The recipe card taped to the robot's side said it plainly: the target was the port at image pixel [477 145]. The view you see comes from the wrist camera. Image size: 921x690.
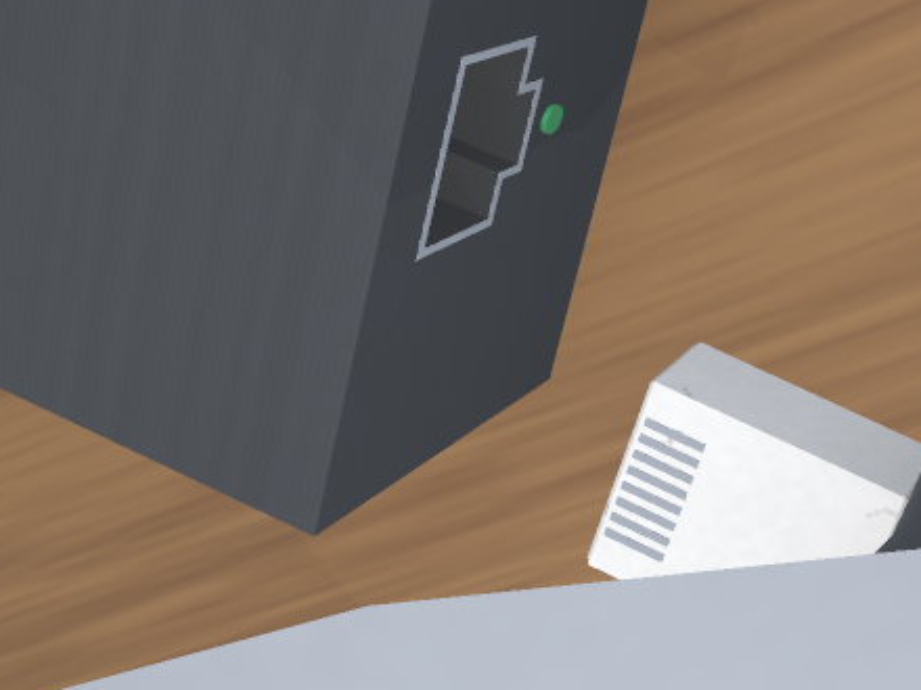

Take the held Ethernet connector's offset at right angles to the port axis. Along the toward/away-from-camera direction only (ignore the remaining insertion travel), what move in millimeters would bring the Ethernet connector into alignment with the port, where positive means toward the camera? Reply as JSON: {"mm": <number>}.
{"mm": -4.0}

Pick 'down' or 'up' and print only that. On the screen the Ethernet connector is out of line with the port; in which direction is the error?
down

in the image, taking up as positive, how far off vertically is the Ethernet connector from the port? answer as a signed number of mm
-12.2 mm

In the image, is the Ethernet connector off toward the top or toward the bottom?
Bottom

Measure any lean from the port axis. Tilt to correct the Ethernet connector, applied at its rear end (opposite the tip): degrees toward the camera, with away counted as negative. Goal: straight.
4°

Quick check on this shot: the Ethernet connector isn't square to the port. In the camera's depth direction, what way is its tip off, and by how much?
Toward the camera, 4°

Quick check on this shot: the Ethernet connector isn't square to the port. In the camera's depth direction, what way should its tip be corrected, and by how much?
Away from the camera, 4°
